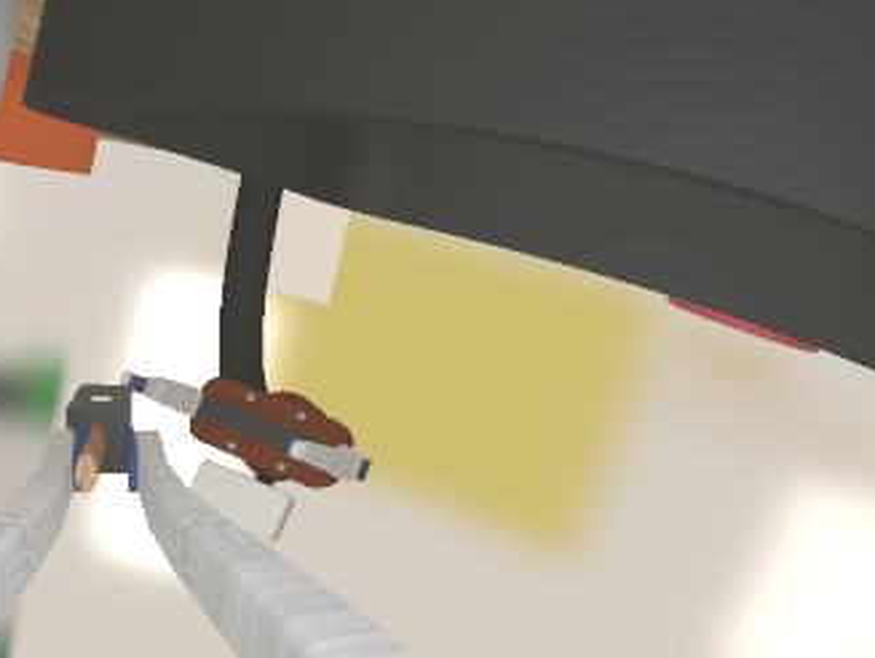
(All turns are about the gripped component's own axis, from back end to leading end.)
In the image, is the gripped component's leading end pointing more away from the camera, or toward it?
Away
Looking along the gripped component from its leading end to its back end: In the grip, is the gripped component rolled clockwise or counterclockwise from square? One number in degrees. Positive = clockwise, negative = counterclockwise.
0
